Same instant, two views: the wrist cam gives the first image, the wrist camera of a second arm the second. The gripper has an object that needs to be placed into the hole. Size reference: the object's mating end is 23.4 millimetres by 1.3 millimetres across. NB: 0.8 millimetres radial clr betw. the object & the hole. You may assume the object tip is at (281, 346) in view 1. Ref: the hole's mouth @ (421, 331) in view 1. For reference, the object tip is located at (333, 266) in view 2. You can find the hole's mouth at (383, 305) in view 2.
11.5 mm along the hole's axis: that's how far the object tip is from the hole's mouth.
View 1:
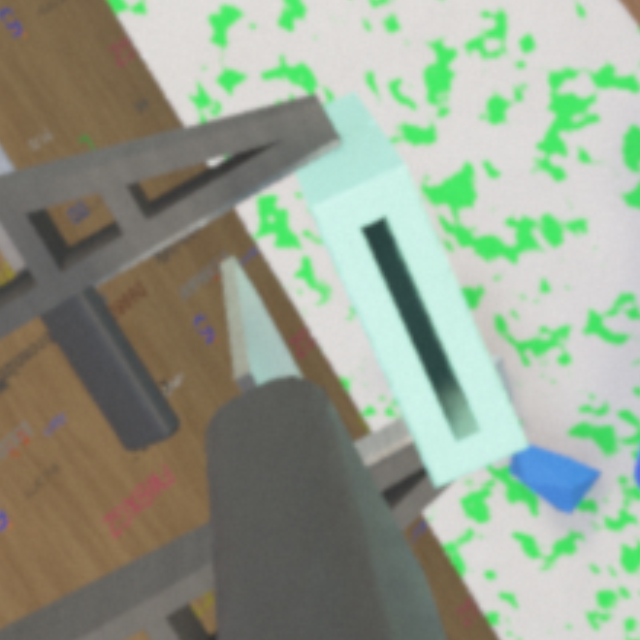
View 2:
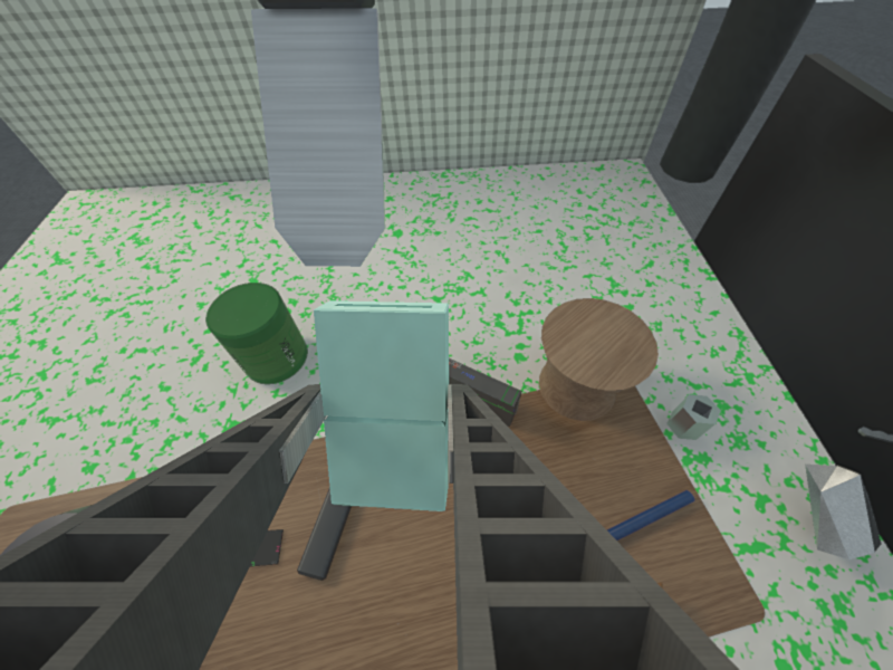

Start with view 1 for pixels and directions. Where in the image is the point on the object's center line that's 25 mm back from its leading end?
(298, 422)

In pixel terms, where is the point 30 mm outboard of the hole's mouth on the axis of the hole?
(462, 414)

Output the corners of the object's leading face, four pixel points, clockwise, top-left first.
(249, 294), (255, 291), (313, 398), (307, 401)

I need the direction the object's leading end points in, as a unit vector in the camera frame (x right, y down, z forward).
[-0.03, -0.33, 0.94]

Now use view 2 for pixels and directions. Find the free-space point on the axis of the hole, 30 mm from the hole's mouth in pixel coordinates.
(378, 180)

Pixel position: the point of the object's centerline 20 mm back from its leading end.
(326, 167)

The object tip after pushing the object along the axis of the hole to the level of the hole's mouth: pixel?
(337, 317)

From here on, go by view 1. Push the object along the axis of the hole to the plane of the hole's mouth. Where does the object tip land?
(275, 318)

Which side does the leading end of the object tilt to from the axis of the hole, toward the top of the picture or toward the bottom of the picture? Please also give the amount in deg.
0°

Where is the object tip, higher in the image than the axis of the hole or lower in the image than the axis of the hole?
Higher

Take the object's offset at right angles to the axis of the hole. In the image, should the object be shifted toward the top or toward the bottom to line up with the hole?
Toward the bottom

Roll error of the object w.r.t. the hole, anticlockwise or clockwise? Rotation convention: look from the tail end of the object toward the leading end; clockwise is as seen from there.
Anticlockwise

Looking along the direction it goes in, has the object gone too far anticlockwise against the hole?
Yes
